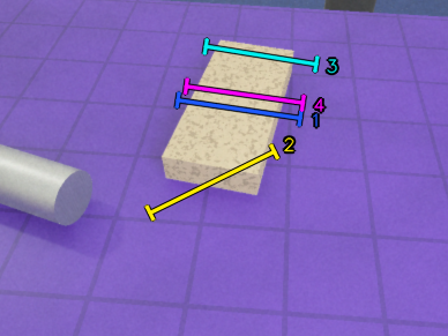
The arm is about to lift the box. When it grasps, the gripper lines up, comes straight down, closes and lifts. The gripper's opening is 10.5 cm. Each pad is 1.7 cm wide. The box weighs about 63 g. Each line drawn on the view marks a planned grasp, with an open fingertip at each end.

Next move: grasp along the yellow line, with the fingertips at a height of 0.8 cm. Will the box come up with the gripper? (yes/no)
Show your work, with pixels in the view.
Open fingertips: (150, 212) and (274, 151)
Way in: a finger hits the box at (270, 131).
Answer: no
